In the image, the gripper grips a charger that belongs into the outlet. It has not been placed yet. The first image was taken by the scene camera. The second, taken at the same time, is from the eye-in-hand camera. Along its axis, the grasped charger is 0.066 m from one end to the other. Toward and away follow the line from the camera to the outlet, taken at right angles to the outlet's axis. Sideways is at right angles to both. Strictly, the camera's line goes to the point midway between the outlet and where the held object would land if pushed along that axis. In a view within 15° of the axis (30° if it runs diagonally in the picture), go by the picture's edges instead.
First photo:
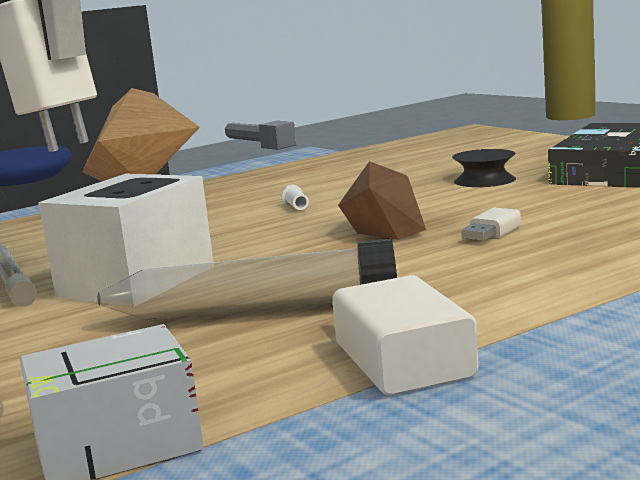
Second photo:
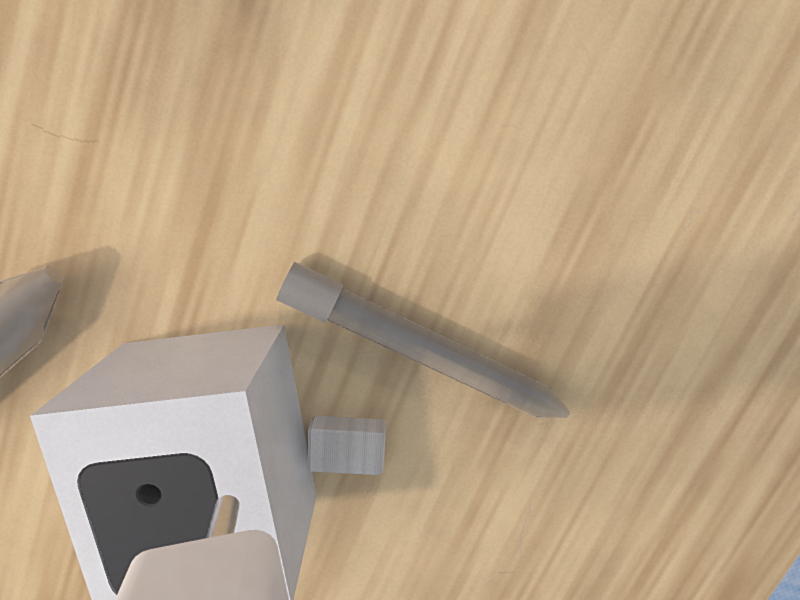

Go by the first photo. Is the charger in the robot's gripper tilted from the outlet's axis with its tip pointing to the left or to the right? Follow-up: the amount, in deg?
6 degrees right
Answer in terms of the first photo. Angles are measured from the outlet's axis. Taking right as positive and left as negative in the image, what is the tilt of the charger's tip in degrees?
6°
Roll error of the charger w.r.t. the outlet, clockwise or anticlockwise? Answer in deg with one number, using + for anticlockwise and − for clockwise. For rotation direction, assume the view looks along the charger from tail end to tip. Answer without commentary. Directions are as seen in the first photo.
0
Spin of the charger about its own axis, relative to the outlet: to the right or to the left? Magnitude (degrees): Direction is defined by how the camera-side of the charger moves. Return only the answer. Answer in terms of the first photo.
0 degrees
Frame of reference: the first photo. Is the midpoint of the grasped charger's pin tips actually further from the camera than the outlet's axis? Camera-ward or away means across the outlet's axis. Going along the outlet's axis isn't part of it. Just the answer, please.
Yes
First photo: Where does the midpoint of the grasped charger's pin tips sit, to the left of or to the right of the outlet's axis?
Left
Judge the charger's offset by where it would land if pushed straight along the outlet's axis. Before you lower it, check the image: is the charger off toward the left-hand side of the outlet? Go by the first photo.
Yes
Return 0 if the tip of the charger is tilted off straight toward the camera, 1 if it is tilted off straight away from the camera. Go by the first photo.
0
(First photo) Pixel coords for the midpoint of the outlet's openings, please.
(132, 187)
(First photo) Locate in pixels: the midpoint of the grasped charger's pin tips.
(69, 146)
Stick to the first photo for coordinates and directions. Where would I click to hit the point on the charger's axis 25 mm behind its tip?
(54, 92)
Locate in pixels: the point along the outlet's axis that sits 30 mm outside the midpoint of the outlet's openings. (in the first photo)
(122, 121)
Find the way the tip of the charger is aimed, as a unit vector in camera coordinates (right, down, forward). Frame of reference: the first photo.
[0.22, 0.95, 0.20]
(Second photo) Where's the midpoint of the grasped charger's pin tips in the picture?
(238, 546)
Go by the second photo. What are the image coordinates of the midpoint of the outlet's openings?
(159, 530)
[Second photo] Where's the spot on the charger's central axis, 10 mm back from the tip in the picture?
(231, 584)
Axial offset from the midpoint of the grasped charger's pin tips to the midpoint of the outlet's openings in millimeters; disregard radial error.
20.3 mm
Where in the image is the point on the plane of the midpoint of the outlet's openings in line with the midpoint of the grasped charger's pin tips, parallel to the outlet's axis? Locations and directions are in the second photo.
(262, 484)
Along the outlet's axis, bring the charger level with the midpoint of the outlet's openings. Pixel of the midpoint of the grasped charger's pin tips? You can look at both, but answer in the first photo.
(76, 190)
